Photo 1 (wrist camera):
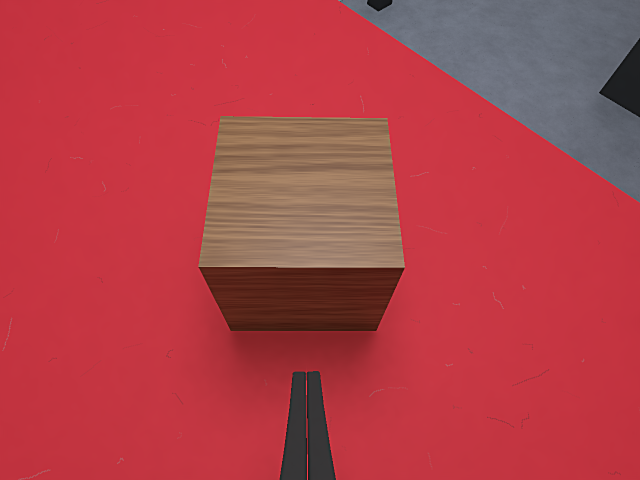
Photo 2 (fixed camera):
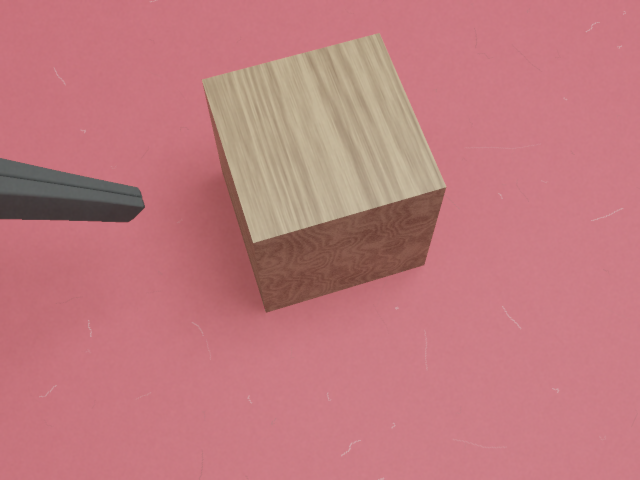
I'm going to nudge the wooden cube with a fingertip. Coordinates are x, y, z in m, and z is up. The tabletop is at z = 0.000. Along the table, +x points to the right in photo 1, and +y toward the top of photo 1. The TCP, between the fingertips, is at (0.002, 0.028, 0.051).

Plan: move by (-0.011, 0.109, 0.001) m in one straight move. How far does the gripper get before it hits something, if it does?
About 0.030 m

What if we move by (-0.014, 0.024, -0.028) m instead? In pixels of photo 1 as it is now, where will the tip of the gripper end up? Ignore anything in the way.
(270, 331)

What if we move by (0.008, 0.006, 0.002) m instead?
(334, 360)
